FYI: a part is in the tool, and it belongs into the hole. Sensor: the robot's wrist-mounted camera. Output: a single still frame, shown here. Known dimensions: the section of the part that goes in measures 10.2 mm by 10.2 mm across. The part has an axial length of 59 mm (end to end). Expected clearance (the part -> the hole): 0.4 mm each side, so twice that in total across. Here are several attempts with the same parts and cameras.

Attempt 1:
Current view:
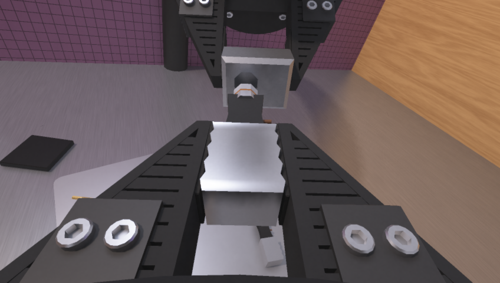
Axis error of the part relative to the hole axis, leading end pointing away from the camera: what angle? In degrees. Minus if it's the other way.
0

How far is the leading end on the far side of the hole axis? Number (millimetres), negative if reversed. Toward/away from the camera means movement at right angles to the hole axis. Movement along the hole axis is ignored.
0.0

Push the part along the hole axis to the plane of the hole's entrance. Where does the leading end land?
[246, 83]

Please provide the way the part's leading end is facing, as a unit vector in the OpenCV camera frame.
[0.00, -0.64, 0.77]

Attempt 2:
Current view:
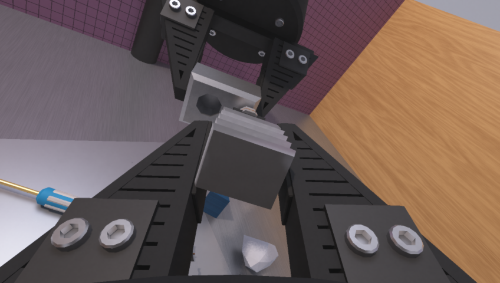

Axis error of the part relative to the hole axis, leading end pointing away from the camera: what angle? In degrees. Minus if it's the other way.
17

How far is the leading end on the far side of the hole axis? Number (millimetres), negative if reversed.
1.3

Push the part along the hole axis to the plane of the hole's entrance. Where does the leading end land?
[246, 114]

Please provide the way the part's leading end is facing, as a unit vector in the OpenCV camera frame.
[0.00, -0.30, 0.95]
